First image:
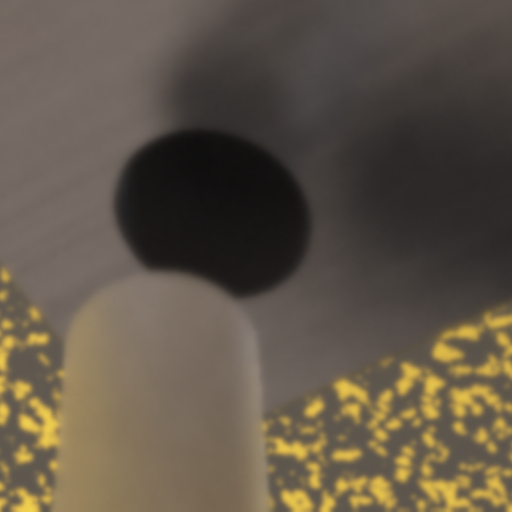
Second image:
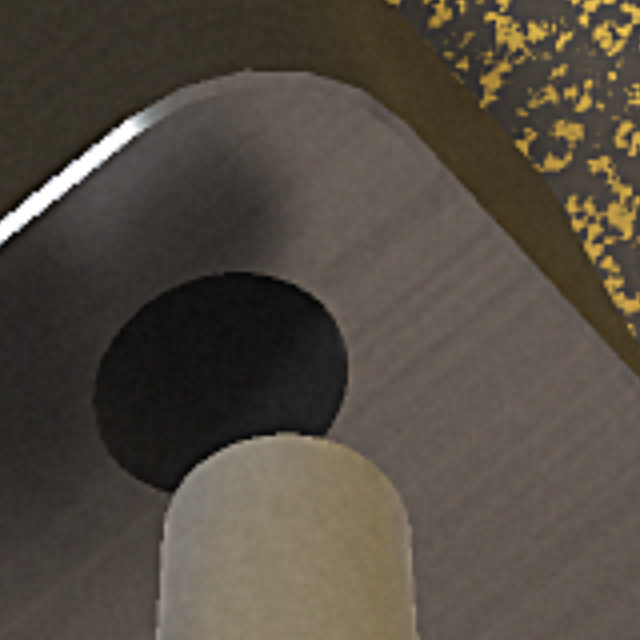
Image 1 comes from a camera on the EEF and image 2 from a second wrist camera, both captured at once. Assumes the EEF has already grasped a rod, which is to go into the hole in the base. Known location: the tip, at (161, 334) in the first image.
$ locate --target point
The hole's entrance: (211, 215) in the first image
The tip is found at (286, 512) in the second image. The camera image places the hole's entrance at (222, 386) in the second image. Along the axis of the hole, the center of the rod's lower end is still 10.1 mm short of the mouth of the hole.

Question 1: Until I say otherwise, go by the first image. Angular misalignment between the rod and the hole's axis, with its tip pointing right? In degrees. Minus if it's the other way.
-11

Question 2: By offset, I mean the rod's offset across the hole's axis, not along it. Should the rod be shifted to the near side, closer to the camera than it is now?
Yes

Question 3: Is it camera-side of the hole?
No.

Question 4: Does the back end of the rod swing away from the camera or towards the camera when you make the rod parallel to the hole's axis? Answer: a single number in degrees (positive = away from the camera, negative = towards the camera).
+4

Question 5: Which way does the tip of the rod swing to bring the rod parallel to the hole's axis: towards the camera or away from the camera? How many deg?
towards, 4°
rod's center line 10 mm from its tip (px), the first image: (161, 466)
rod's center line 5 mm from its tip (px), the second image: (286, 595)
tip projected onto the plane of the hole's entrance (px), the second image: (245, 371)
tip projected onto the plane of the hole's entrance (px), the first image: (193, 222)

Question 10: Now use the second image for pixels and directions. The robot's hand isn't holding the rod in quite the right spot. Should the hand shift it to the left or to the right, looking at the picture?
It should shift it to the left.

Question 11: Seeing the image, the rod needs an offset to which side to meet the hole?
The left
